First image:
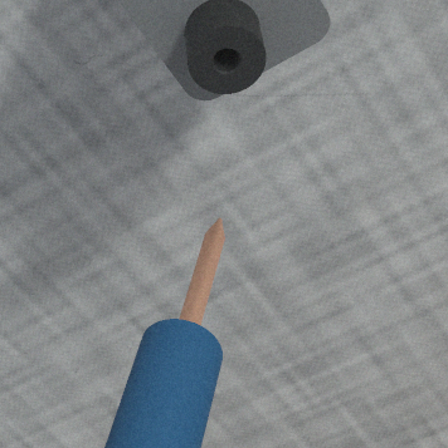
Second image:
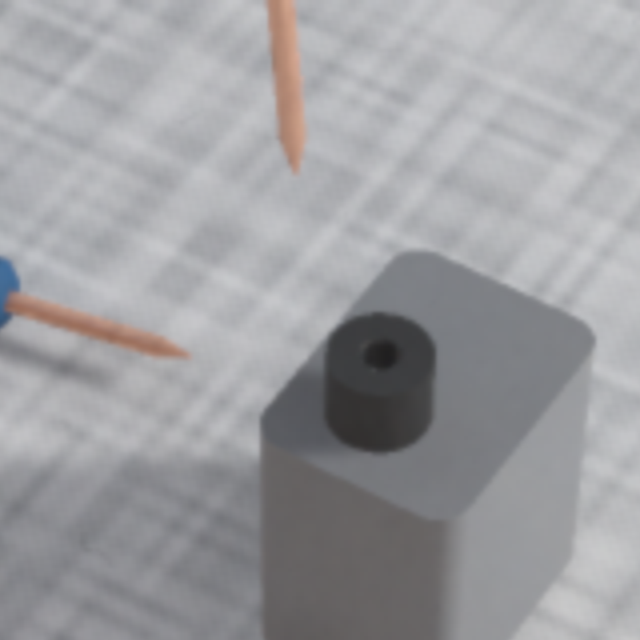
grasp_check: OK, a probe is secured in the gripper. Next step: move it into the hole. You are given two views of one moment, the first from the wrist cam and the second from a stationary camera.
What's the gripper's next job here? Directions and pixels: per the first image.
Swing the probe's rear end 13.9° to the right and 3.7° away from the viewer, pivoting on its tip. Move the probe 5 mm to the right and 10 mm toward the viewer. Then push it straight in.
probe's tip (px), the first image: (220, 219)
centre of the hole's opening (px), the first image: (226, 61)
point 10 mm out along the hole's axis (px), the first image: (231, 89)
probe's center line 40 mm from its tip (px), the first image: (170, 389)
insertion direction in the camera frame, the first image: [0.01, -0.62, 0.78]
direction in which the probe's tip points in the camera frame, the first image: [0.26, -0.59, 0.77]
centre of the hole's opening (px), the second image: (380, 353)
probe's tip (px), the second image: (295, 174)
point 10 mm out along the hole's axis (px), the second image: (382, 300)
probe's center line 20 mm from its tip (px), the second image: (282, 28)
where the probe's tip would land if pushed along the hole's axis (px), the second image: (295, 361)
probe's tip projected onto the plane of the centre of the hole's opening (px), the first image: (206, 110)
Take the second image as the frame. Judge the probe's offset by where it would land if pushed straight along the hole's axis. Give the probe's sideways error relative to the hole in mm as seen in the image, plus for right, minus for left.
-11 mm
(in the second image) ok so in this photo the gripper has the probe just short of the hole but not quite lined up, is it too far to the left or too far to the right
too far to the left
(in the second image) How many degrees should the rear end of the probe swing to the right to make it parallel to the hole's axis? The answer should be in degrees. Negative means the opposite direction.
4.9
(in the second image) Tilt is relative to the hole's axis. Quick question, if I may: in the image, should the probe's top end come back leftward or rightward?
It should come back 4.9° rightward.
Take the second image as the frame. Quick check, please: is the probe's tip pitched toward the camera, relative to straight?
Yes
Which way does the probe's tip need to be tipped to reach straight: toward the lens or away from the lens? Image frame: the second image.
Away from the lens, by 13.5°.
